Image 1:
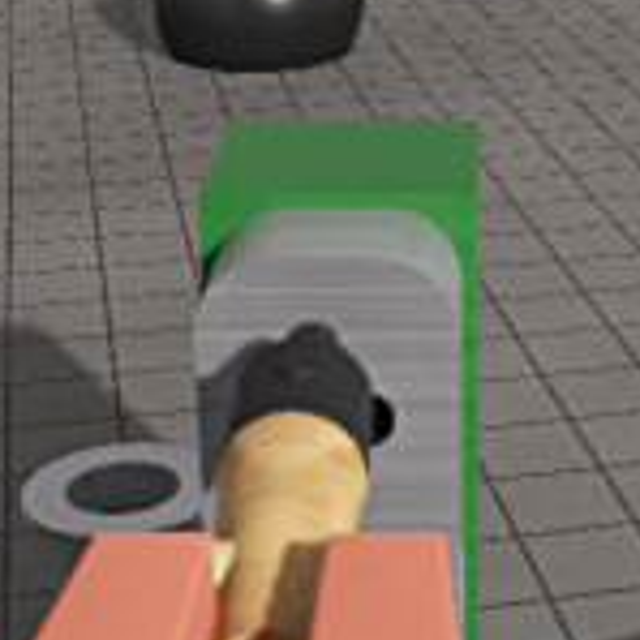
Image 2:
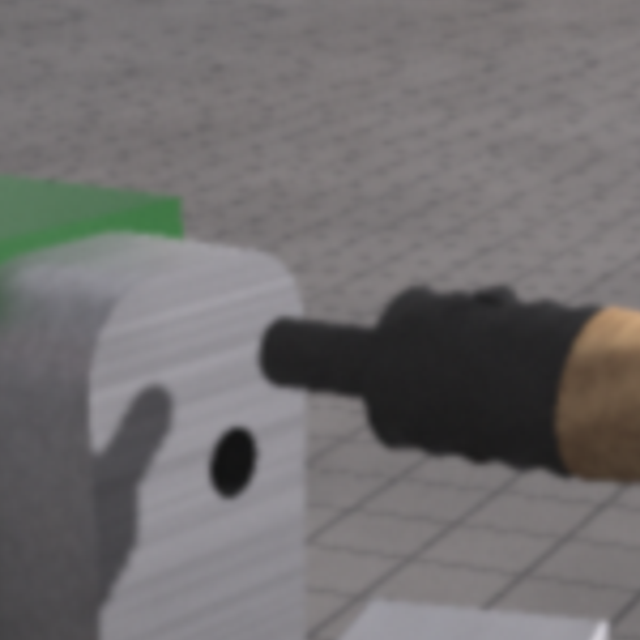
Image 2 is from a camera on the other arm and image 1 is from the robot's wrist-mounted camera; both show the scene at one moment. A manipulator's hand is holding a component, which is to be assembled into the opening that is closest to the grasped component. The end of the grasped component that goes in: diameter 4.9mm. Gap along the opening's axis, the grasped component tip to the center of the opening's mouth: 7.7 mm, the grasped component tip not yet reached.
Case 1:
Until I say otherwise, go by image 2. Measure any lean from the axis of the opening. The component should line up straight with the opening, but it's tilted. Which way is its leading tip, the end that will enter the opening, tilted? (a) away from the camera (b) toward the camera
b
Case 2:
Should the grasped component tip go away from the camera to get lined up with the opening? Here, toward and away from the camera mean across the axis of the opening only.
Yes
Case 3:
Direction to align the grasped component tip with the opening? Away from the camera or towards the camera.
Away
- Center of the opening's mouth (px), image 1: (365, 419)
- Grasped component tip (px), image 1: (312, 347)
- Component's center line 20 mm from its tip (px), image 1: (296, 449)
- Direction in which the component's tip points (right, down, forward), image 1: [-0.04, -0.27, 0.96]
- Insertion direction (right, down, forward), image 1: [0.00, -0.29, 0.96]
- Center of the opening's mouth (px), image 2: (233, 462)
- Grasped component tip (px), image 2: (278, 351)
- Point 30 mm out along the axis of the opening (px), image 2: (575, 540)
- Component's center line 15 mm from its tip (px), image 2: (460, 376)
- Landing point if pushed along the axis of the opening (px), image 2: (197, 336)
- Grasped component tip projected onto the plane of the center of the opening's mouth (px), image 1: (320, 312)
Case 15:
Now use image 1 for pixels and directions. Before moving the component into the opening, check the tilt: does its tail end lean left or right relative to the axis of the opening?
Right
